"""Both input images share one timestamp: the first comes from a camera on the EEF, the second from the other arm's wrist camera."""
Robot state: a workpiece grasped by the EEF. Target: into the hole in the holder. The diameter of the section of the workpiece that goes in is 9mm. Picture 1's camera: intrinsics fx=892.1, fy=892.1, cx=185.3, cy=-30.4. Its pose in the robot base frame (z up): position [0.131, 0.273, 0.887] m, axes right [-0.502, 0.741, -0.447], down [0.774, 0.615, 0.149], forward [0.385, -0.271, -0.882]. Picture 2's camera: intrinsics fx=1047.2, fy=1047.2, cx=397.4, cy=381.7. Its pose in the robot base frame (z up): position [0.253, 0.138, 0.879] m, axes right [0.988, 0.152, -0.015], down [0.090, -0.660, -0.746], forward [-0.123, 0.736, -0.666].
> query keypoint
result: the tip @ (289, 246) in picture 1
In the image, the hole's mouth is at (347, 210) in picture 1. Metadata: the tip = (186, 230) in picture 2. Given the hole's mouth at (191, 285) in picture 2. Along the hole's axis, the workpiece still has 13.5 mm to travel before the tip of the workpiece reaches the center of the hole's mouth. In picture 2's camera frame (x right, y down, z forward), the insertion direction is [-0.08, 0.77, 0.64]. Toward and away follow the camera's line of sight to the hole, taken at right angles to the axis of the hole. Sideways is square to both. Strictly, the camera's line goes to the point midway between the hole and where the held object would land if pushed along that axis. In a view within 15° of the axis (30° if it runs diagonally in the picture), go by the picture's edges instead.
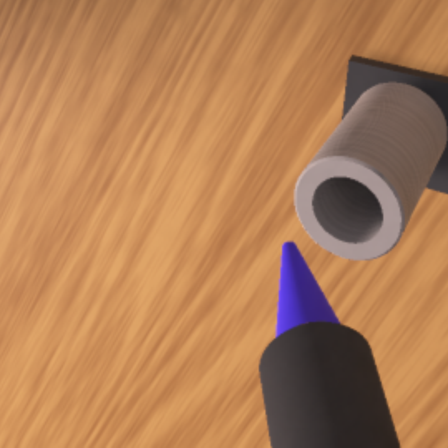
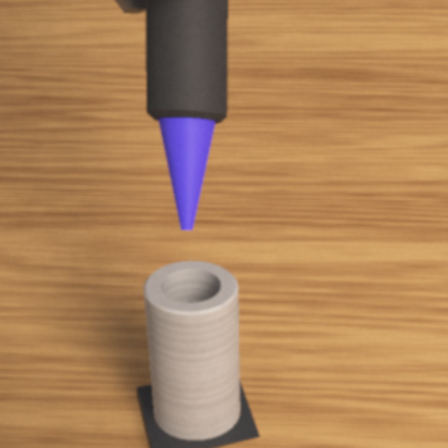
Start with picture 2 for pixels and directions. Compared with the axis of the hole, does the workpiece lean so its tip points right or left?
left
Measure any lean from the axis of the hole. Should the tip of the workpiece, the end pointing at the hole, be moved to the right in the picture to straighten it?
Yes
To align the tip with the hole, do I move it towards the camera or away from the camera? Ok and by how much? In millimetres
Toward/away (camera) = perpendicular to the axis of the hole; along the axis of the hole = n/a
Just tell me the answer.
away, 3.7 mm
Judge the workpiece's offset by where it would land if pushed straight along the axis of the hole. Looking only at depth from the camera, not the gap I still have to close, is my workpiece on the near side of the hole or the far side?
It's on the near side.
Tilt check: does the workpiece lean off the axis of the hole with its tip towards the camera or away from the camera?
towards
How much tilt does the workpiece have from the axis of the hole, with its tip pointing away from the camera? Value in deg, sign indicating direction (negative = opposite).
-31.5
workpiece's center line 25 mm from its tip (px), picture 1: (328, 417)
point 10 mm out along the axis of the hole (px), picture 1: (324, 246)
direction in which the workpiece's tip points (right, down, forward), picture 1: [-0.06, -0.43, 0.90]
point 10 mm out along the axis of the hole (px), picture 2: (188, 236)
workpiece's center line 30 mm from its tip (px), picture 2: (187, 38)
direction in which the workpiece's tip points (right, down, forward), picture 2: [-0.03, 0.99, 0.14]
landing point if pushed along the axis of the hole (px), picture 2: (190, 298)
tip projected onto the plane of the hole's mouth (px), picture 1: (322, 197)
